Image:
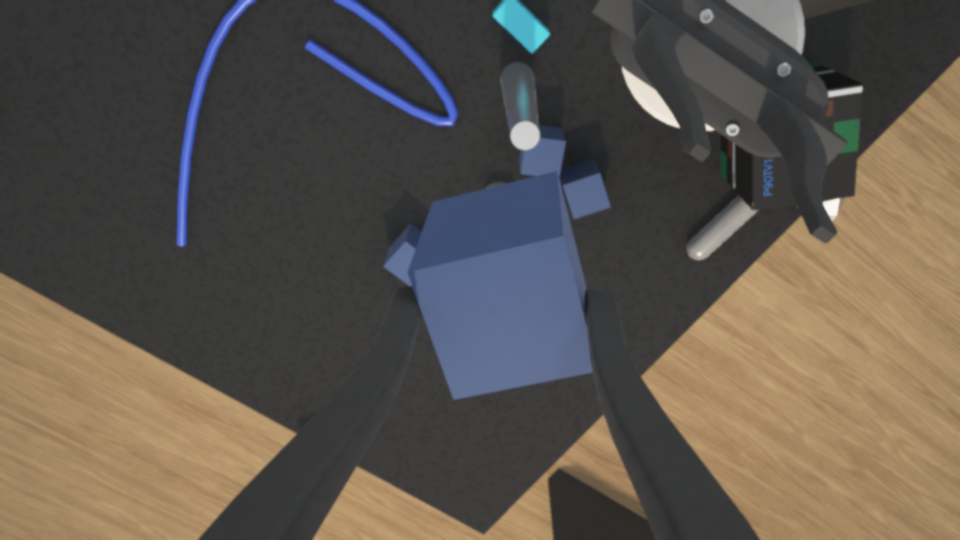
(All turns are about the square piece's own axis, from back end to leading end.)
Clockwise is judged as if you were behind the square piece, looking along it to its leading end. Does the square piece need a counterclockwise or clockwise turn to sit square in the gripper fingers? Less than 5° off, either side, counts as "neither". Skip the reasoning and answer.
clockwise
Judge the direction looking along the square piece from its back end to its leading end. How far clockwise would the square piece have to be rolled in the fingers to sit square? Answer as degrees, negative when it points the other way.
15
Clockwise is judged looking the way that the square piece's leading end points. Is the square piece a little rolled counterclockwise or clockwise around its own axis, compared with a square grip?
counterclockwise
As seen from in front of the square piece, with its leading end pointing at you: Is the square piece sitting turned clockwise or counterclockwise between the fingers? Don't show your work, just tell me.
clockwise
